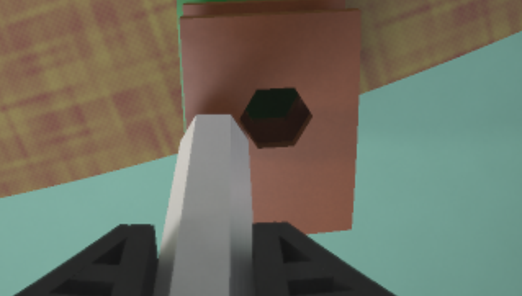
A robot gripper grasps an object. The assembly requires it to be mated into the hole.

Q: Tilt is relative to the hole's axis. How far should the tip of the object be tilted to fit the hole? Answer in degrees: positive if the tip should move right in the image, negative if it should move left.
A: -3°
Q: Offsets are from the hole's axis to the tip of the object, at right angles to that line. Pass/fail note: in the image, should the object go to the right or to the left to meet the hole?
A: To the right
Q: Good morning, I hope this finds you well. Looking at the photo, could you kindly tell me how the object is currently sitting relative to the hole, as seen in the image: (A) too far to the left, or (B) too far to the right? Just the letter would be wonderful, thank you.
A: A
